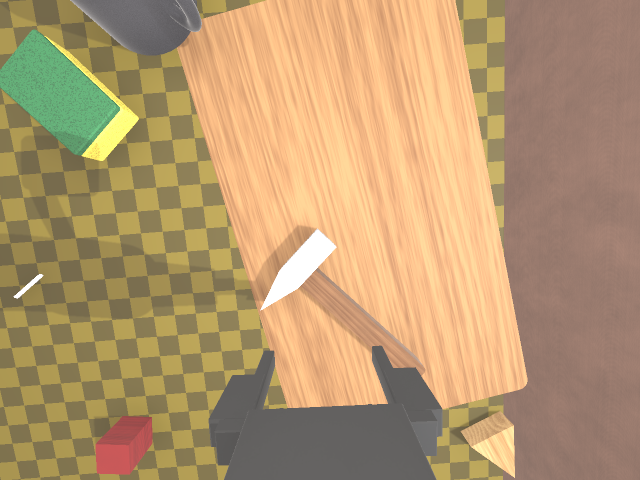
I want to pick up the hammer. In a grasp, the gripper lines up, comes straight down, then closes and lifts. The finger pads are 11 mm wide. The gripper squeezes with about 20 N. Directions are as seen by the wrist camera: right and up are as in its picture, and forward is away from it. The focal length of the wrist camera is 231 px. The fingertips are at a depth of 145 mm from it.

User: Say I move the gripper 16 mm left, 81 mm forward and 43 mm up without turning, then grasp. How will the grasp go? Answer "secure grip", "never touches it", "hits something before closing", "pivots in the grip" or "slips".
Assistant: secure grip

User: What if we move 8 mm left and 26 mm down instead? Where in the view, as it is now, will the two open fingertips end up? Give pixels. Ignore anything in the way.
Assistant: (261, 400) and (358, 396)

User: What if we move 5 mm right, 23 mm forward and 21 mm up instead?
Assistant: (287, 313) and (371, 309)

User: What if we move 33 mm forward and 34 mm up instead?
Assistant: (283, 292) and (362, 289)

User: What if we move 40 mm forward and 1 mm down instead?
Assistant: (284, 333) and (360, 330)

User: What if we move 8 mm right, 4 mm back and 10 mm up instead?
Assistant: (286, 345) and (385, 341)

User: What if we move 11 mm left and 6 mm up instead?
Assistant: (257, 349) and (354, 345)

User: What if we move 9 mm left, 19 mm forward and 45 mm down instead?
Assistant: (267, 407) and (353, 404)

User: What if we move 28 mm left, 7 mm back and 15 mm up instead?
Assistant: (226, 339) and (328, 334)
